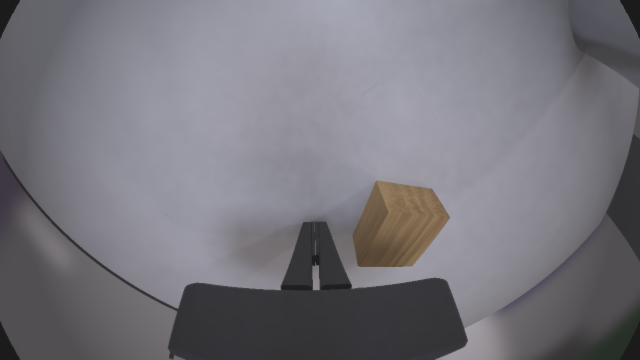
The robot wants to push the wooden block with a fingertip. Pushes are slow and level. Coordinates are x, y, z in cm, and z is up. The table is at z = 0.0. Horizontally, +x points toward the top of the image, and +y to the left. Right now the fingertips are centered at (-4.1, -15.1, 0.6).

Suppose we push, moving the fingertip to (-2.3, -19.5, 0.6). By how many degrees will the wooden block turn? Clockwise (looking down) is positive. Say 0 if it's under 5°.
24
